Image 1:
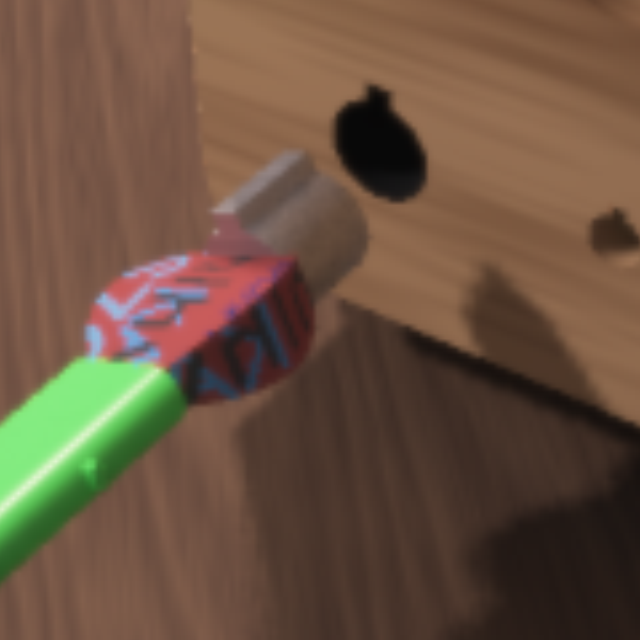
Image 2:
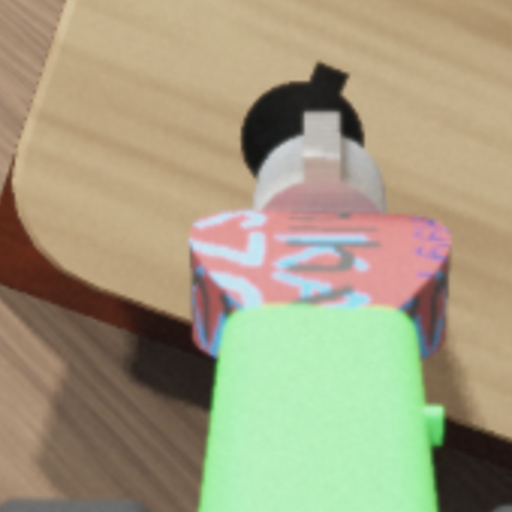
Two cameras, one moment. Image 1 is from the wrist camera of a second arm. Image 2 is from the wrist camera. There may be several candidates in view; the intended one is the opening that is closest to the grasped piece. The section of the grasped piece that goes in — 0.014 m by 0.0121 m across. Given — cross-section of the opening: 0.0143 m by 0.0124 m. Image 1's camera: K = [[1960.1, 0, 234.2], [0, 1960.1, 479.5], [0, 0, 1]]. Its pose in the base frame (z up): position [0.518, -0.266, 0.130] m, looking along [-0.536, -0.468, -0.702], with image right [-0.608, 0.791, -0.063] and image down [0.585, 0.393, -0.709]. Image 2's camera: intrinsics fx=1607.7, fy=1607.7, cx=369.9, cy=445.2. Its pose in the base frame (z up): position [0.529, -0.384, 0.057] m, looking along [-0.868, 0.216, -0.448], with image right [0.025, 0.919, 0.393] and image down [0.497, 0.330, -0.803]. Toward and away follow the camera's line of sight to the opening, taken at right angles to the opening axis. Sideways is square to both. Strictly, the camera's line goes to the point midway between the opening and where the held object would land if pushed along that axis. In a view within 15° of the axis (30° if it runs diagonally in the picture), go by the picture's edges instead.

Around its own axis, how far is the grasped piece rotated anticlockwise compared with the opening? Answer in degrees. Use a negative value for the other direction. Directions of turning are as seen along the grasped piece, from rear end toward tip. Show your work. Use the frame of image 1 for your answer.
Across its tip, its midline runs from (302, 161) to (344, 273)
Matched to the opening, that would run from (321, 164) to (325, 268)
So it's rolled about 22° anticlockwise
Answer: 22
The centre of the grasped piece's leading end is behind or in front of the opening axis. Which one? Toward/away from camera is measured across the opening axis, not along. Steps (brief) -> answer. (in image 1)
Image 1: tip at (323, 218), opening at (379, 151)
Image 2: tip at (320, 193), opening at (302, 141)
Let g be the gap along the axis, d the offset away from image 1's camera, and s the offset downward in image 1
s ≈ 1.4 mm
In image 1 it looks 8.7 mm out along the axis: 0.74 g + 0.67 d = 8.7
In image 2 it looks 1.8 mm across the axis (right is positive): -0.86 d + 0.52 s = 1.8
Solving: g = 12.9 mm, d = -1.2 mm
Answer: in front
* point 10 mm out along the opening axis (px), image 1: (324, 199)
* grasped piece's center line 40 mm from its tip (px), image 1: (69, 441)
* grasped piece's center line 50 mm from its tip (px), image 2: (319, 468)
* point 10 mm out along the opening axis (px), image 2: (301, 177)
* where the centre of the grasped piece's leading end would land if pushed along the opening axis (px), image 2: (320, 147)
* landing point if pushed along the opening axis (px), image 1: (394, 156)
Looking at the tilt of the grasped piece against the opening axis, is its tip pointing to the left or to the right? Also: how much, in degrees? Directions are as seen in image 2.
0 deg
